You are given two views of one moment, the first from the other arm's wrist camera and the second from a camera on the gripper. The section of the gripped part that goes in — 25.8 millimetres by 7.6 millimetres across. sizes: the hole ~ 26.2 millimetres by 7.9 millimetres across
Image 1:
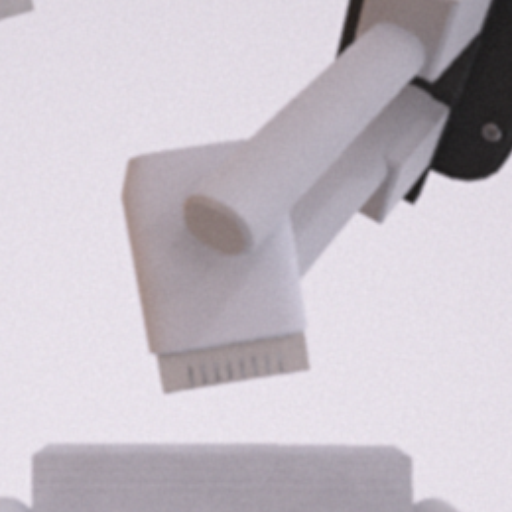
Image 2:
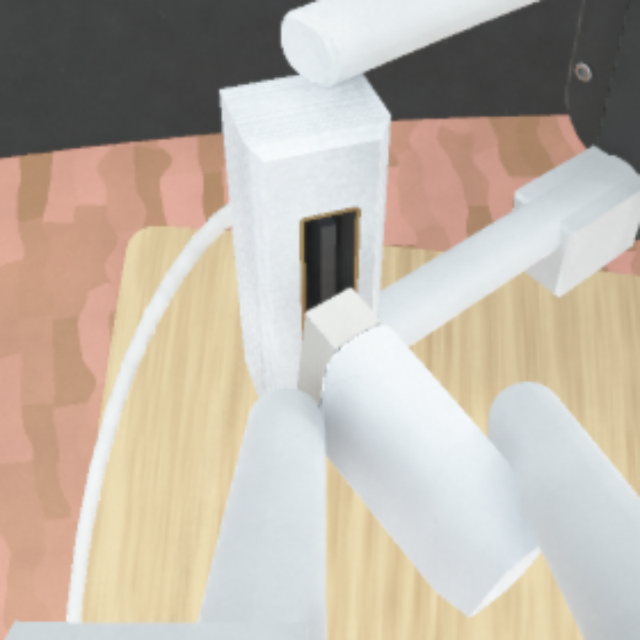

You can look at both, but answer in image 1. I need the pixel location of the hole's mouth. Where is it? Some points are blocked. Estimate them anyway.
[237, 450]

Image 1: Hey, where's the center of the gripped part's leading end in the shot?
[235, 380]

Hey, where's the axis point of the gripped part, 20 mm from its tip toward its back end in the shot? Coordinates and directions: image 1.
[216, 268]

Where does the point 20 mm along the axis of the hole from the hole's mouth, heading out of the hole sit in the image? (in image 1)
[235, 335]

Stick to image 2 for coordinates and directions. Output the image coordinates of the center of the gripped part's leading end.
[319, 351]

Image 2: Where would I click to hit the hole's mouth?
[329, 280]

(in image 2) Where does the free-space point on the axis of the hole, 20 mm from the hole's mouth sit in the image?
[374, 376]

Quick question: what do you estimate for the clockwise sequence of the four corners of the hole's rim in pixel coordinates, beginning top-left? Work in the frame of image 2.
[303, 221], [356, 210], [352, 332], [306, 343]

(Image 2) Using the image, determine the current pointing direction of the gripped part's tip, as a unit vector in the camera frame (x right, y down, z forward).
[-0.59, -0.73, 0.34]

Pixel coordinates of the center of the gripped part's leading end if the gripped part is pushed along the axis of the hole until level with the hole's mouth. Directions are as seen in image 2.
[292, 287]

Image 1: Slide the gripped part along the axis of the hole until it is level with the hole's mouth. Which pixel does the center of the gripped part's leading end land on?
[236, 456]

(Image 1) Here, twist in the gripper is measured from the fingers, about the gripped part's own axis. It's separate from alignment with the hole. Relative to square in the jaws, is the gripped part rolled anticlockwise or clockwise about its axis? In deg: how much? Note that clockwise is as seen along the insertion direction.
7° clockwise

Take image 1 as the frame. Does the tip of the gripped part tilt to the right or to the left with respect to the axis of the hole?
Right

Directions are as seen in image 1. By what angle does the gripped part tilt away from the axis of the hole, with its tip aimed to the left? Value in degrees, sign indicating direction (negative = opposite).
-8

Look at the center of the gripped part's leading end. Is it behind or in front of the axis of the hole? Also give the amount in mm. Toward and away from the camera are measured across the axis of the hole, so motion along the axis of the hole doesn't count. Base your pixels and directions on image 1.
6 mm behind

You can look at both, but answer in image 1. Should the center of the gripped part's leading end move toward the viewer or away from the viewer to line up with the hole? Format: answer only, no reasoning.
Toward

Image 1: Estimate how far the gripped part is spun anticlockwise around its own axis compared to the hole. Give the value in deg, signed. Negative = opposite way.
0

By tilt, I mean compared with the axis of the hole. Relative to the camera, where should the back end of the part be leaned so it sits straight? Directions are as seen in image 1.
Away from the camera

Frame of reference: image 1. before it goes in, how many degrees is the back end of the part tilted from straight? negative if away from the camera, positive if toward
+20°
